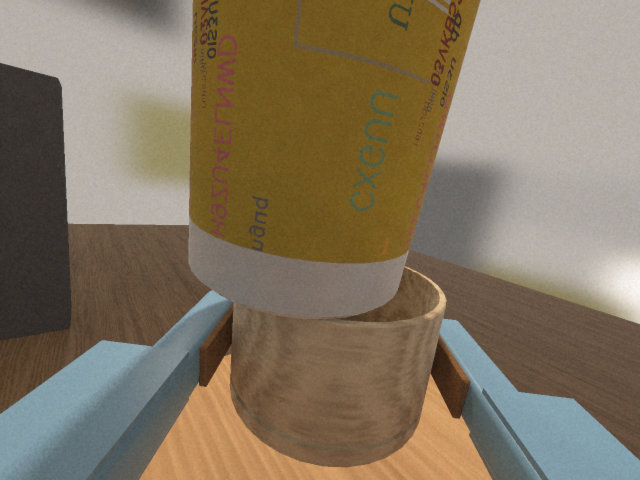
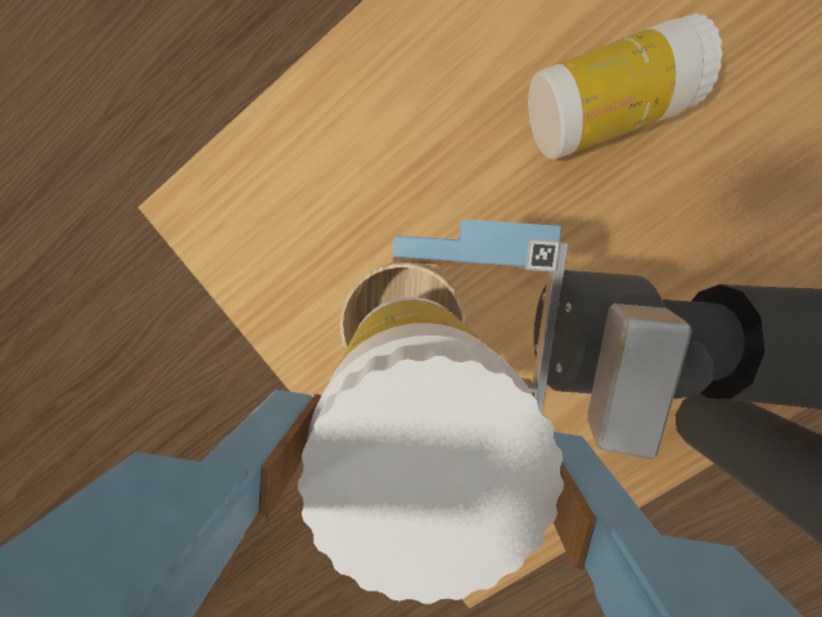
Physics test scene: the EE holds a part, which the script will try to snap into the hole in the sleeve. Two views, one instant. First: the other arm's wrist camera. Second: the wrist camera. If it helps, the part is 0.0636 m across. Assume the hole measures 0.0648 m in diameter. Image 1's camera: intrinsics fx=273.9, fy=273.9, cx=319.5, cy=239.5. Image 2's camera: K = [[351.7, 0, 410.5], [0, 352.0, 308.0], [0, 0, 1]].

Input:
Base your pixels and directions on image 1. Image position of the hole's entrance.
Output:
(339, 273)
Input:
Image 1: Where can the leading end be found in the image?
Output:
(297, 263)
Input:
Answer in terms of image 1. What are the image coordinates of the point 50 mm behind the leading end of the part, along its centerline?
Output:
(323, 92)
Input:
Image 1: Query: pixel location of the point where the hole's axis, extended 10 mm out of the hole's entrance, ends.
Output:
(343, 245)
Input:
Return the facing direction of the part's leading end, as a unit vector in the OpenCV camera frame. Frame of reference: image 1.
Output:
[-0.16, 0.94, 0.31]
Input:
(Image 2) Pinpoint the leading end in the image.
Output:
(410, 355)
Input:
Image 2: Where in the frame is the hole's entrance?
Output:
(402, 327)
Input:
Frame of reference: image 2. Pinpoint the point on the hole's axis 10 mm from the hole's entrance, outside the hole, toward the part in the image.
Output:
(400, 332)
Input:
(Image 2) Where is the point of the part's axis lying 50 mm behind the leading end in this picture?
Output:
(416, 389)
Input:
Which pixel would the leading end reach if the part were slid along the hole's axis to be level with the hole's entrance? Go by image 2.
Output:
(410, 353)
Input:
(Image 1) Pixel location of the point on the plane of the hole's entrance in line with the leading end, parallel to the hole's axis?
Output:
(296, 273)
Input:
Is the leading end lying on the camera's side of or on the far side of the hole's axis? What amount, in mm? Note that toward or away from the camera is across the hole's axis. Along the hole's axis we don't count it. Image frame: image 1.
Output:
Camera's side, 5 mm
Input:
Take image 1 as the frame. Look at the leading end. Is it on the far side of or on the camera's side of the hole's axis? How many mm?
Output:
Camera's side, 5 mm
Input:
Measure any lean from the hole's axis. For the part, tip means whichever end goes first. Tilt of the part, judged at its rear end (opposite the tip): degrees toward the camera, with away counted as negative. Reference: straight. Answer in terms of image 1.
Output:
6°
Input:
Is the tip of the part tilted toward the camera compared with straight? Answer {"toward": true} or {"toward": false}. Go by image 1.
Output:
{"toward": false}
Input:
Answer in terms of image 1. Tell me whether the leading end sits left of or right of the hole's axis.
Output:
Left
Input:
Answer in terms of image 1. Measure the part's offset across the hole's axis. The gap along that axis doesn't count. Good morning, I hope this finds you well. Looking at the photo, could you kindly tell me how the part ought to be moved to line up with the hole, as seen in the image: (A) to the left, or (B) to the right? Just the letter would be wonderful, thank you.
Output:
B
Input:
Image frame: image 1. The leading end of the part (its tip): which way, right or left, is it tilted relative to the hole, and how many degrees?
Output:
Left, 3°
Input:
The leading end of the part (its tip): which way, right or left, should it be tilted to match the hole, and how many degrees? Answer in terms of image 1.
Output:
Right, 3°
